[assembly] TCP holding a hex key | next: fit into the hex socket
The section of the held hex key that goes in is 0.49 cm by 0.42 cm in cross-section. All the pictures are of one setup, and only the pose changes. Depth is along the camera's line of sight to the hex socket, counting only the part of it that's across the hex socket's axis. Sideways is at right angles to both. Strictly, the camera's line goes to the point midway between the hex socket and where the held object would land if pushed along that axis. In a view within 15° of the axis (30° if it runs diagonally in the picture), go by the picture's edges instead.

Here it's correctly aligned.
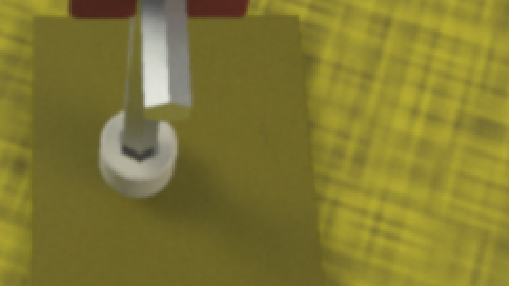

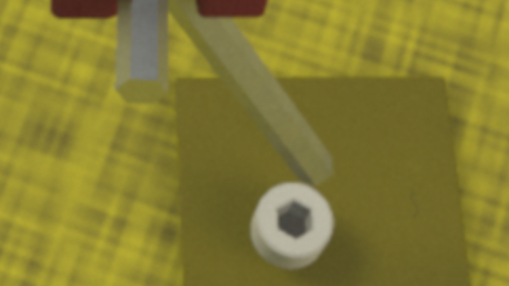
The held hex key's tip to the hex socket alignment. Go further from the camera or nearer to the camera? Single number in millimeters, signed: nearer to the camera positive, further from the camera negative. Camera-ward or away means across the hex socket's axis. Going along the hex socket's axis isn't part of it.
+3.0
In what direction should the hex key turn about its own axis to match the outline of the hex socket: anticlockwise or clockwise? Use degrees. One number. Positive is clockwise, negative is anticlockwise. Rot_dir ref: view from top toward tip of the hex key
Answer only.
0
